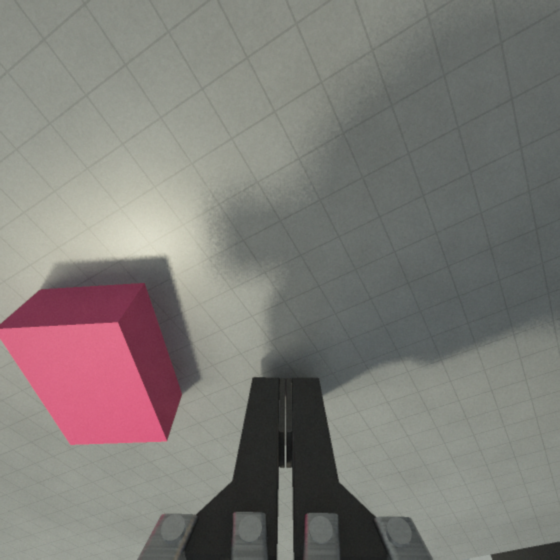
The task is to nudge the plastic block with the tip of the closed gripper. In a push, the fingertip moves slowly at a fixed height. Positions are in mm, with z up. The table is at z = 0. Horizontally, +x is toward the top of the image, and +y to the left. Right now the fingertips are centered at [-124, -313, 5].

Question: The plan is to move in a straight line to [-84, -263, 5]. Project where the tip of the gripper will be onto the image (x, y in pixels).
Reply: [90, 287]

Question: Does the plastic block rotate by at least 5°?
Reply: Yes.

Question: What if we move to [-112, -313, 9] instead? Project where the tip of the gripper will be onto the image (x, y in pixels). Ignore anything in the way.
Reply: [285, 381]

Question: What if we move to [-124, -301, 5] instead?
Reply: [245, 396]
